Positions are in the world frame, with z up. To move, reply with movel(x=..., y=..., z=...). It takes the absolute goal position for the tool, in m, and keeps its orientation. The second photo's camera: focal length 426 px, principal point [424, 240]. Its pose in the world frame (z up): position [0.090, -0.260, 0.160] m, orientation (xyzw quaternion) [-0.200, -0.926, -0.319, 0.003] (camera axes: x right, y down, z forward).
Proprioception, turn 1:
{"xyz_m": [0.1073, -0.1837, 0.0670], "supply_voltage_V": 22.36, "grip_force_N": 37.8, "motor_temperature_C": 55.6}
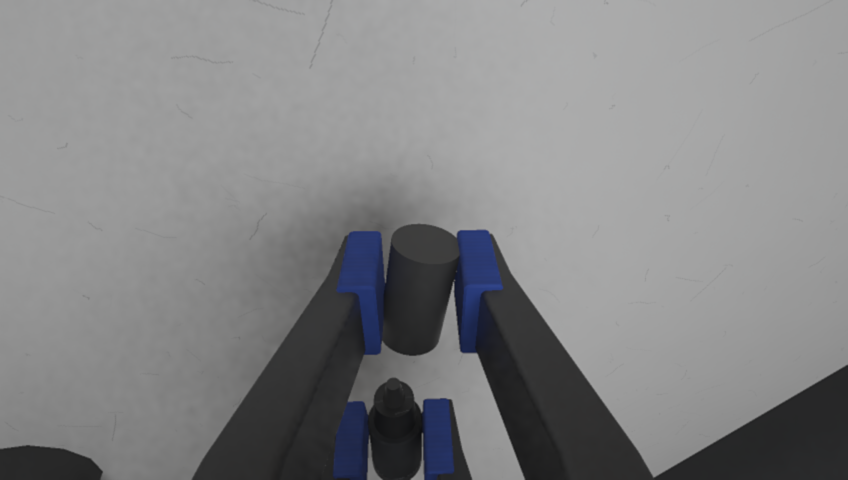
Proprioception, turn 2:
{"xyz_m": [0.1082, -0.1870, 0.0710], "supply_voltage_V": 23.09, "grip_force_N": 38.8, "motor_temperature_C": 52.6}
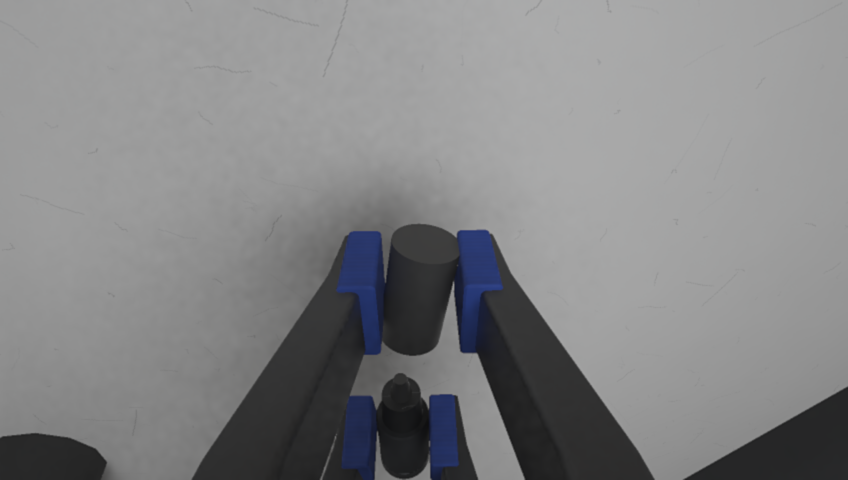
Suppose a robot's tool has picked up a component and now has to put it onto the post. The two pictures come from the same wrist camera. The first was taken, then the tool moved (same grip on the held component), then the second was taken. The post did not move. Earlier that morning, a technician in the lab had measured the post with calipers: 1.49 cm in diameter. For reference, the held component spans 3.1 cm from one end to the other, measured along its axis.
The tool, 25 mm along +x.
movel(x=0.1332, y=-0.1870, z=0.0710)
